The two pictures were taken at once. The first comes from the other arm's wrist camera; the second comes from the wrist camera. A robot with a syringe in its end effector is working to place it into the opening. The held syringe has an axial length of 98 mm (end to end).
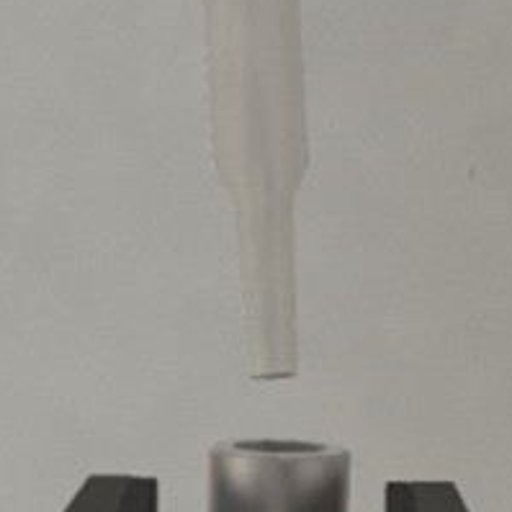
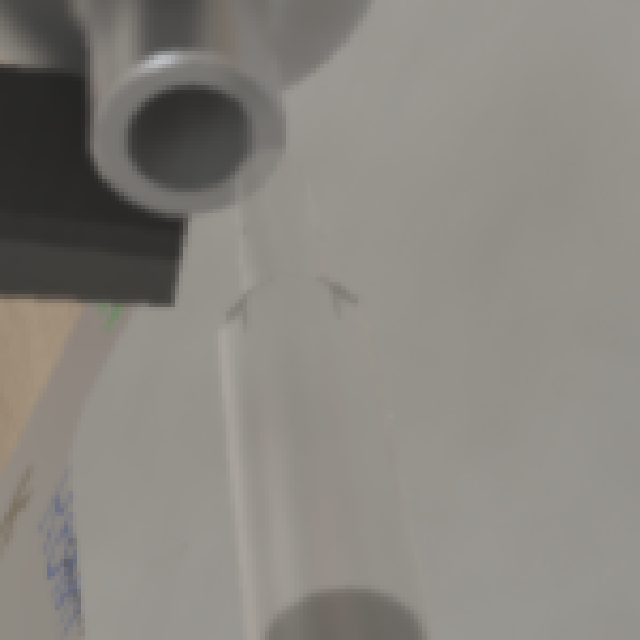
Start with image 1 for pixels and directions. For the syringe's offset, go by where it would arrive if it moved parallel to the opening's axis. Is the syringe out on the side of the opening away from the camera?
Yes
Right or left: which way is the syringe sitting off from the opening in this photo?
left
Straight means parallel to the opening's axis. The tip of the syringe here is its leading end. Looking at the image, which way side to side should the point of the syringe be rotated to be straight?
Left
